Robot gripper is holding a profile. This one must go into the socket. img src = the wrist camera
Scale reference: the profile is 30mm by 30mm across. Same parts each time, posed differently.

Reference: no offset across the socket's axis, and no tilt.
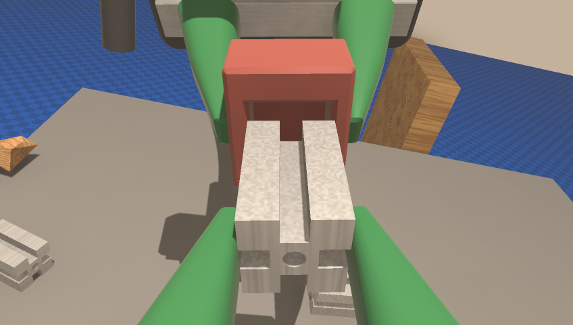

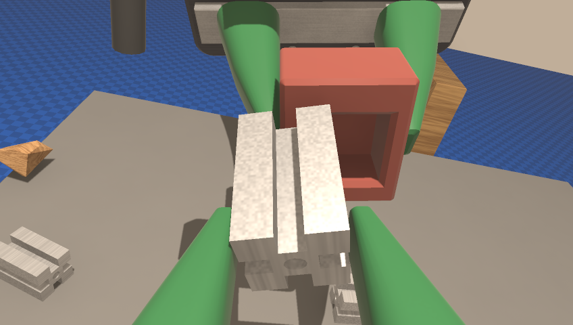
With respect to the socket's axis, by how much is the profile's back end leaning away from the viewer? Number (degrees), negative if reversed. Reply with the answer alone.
+11
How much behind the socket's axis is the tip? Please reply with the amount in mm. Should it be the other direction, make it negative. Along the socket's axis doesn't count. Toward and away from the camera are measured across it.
-10.3
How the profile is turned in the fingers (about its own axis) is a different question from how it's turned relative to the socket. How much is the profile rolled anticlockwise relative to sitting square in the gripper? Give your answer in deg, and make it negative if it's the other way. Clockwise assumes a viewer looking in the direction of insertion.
+7
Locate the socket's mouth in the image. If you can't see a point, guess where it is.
(344, 152)
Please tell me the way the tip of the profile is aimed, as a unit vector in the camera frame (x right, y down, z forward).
[-0.03, -0.75, 0.67]

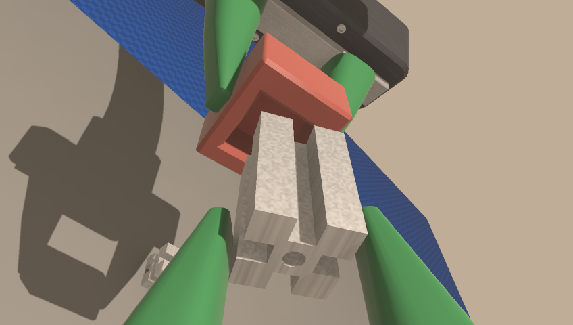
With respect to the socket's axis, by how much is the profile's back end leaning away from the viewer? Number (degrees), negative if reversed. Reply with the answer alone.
0
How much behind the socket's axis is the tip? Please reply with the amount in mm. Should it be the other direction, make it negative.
-11.0
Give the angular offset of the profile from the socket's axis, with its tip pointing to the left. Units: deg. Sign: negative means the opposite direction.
0
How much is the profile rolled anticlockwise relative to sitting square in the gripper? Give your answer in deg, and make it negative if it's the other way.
-18
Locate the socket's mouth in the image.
(271, 139)
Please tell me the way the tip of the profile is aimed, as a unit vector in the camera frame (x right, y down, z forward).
[-0.01, -0.60, 0.80]

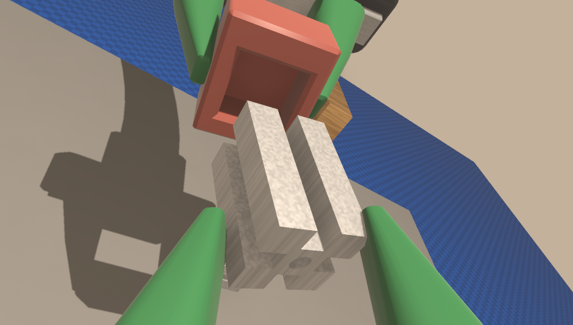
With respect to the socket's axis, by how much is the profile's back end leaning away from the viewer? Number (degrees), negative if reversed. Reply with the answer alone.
+9
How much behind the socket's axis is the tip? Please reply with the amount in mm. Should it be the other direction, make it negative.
-0.2
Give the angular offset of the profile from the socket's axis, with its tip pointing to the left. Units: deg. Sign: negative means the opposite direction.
+8
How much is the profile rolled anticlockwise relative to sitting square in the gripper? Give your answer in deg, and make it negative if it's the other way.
-30
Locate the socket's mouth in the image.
(263, 96)
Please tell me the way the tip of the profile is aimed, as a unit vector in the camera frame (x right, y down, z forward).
[-0.23, -0.73, 0.65]
